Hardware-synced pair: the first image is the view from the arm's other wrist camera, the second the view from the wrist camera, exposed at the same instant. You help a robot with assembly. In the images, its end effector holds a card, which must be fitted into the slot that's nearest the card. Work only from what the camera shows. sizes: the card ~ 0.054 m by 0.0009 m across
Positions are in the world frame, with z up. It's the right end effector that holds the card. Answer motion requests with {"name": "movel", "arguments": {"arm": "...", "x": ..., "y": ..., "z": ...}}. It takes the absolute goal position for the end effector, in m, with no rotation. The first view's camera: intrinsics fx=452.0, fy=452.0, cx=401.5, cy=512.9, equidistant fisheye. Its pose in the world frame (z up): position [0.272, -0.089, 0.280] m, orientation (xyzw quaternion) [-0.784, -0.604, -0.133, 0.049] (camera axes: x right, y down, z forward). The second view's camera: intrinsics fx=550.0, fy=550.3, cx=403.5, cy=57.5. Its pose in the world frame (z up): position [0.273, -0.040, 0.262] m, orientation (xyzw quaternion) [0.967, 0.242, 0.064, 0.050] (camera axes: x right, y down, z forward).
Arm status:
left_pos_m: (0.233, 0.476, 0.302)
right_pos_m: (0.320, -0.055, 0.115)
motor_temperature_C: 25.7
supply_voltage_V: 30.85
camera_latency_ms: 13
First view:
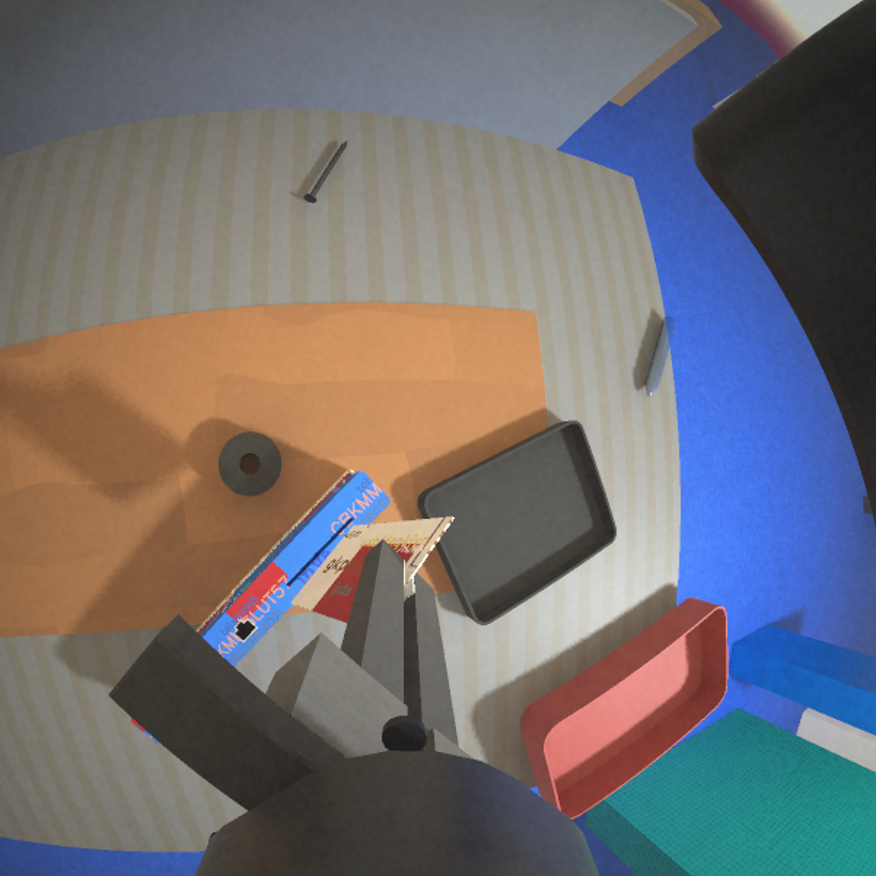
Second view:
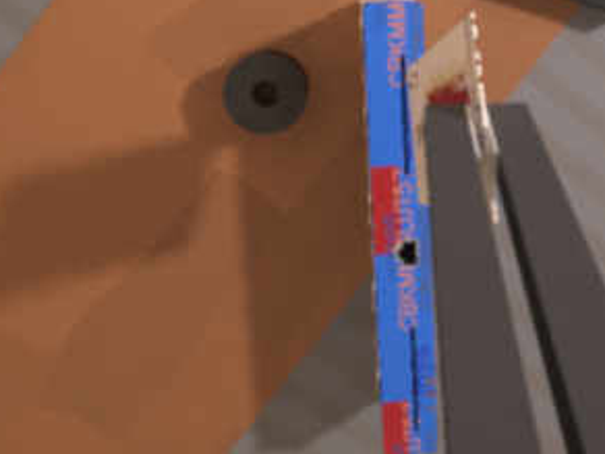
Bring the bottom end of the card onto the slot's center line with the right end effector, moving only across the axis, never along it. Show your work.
Now at (0.320, -0.055, 0.115)
Move by (-0.002, 0.001, 0.000)
x: 0.320 - 0.002 = 0.318
y: -0.055 + 0.001 = -0.054
z: 0.115 + 0.000 = 0.115
=> {"name": "movel", "arguments": {"arm": "right", "x": 0.318, "y": -0.054, "z": 0.115}}

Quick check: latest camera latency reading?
13 ms

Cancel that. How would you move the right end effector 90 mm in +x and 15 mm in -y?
{"name": "movel", "arguments": {"arm": "right", "x": 0.410, "y": -0.070, "z": 0.115}}
